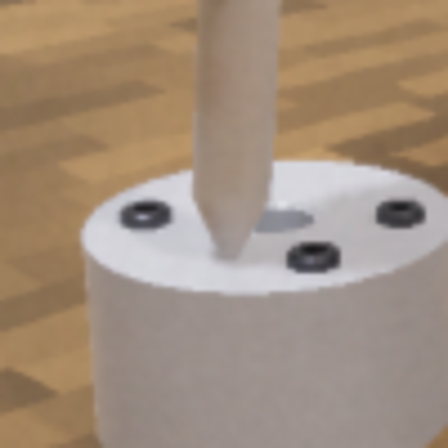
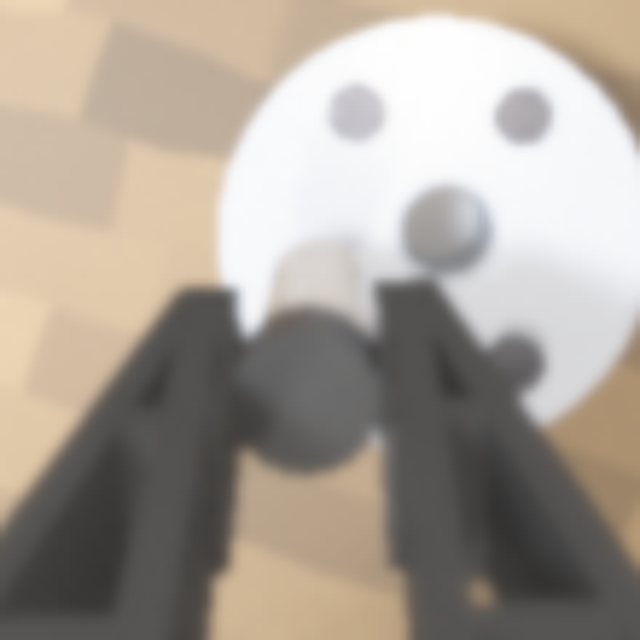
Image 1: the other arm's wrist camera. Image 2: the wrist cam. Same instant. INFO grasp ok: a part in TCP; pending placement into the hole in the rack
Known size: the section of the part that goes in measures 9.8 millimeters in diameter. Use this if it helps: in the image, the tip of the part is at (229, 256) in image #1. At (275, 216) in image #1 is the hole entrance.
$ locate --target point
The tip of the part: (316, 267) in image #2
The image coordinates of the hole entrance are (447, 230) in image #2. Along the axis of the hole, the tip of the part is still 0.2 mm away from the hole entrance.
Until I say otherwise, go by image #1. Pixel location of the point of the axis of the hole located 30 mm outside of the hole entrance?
(268, 8)

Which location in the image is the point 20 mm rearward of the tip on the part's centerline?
(234, 115)

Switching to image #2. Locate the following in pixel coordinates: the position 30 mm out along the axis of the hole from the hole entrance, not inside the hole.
(464, 249)

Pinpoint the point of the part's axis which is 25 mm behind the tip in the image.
(313, 311)

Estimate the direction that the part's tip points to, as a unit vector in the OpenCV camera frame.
[0.03, -0.15, 0.99]

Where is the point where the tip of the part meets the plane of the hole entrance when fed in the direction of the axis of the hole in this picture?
(316, 267)

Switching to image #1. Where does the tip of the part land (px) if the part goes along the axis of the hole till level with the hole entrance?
(229, 258)

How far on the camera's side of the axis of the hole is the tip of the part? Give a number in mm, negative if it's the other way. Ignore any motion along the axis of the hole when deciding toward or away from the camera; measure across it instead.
+14

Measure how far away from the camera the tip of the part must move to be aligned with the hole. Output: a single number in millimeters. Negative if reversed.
+14

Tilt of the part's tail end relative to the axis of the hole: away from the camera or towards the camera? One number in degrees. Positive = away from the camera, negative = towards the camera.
-3.1

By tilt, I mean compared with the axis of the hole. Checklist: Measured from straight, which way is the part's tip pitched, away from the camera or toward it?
The tip is pitched 3.1° away from the camera.

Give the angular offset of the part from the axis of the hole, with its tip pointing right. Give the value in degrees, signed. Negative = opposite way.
-4.1

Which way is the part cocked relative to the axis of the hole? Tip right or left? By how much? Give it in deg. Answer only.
4.1 degrees left

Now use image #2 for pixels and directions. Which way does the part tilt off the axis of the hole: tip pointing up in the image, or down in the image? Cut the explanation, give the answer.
up

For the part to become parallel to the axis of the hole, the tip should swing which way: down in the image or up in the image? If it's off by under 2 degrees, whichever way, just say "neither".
down

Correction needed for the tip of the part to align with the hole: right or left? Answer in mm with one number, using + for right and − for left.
+15

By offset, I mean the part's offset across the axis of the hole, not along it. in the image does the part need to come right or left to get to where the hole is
right
